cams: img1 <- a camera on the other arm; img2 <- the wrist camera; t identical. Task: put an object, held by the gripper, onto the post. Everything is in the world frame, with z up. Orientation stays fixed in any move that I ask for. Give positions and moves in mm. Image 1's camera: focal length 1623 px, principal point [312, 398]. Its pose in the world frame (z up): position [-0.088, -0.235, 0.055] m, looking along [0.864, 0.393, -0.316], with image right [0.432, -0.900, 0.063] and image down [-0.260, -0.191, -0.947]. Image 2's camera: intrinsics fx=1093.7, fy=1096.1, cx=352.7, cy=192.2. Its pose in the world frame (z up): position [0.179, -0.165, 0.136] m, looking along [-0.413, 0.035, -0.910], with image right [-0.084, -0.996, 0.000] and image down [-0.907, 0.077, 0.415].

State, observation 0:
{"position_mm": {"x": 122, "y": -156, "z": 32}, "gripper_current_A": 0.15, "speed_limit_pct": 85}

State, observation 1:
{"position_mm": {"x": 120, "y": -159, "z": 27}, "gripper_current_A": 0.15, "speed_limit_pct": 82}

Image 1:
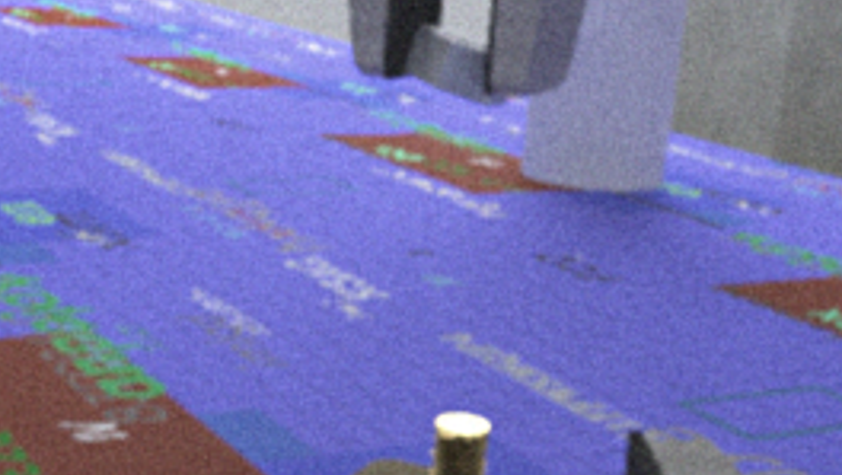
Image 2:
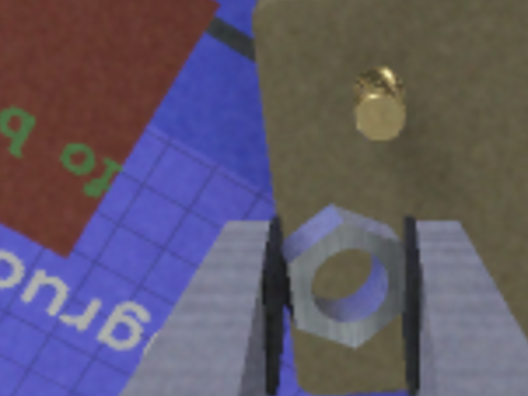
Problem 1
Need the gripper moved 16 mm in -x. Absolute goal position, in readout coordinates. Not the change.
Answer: {"x": 104, "y": -159, "z": 27}
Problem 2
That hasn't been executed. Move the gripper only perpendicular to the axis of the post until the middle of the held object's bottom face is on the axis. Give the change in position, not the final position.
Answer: {"x": 0, "y": -6, "z": 0}
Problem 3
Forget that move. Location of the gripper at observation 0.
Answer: {"x": 122, "y": -156, "z": 32}
